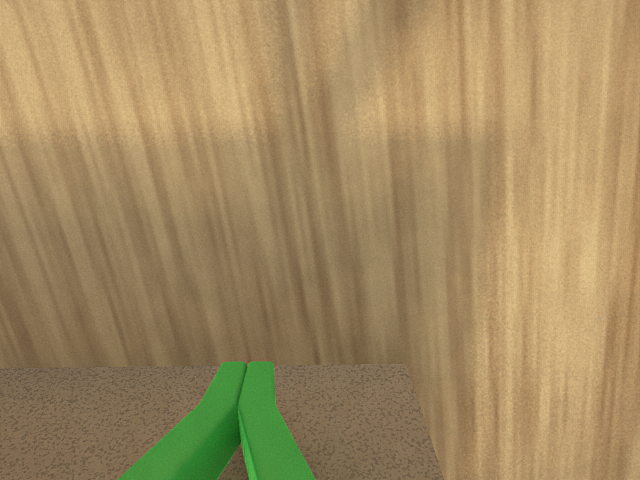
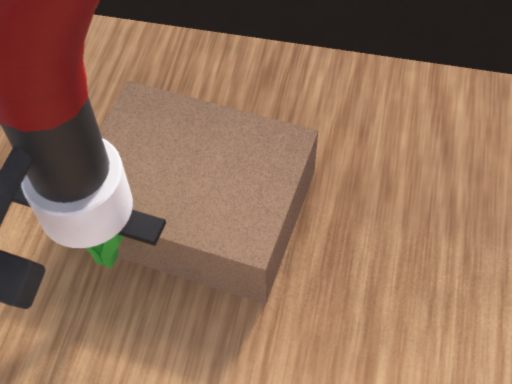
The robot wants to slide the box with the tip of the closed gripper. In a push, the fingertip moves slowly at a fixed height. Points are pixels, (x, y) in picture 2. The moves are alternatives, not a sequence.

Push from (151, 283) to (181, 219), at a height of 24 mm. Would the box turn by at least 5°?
No.

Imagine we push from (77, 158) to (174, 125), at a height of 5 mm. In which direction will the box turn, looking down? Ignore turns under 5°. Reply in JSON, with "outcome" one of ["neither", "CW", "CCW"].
{"outcome": "CW"}

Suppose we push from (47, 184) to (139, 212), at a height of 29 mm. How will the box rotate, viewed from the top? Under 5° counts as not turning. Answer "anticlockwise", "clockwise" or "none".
anticlockwise
